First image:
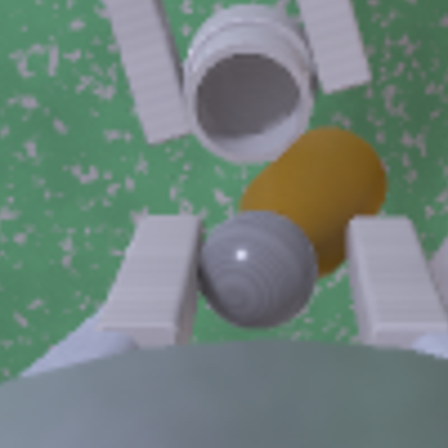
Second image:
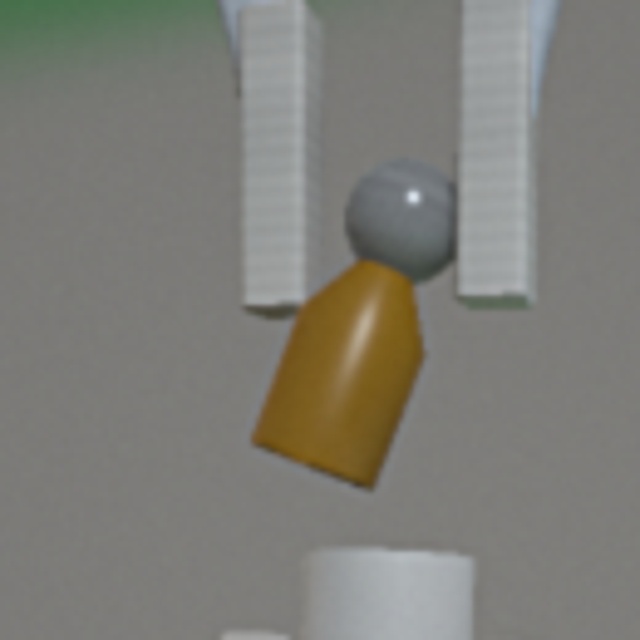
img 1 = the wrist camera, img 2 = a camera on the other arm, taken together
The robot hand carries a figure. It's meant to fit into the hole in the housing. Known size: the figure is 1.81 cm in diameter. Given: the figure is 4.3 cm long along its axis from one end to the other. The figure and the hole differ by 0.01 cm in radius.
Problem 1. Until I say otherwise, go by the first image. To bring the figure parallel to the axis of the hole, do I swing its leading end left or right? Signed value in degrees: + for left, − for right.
20
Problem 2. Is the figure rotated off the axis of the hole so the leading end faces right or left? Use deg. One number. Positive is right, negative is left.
20
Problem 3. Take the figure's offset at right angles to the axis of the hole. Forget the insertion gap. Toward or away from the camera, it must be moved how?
Toward the camera
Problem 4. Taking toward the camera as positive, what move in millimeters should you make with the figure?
9.0 mm
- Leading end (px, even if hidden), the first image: (334, 179)
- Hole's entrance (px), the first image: (248, 105)
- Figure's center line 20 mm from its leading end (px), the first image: (293, 227)
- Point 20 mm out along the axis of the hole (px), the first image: (244, 145)
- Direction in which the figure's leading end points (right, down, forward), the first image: [0.33, -0.39, 0.86]
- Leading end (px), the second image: (311, 468)
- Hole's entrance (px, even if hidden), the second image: (389, 556)
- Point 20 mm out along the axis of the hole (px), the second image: (395, 397)
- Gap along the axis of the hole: 12.4 mm
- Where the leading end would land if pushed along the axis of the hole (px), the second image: (308, 559)
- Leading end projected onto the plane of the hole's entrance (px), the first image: (330, 152)
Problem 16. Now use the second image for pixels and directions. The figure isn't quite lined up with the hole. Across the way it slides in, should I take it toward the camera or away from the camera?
toward
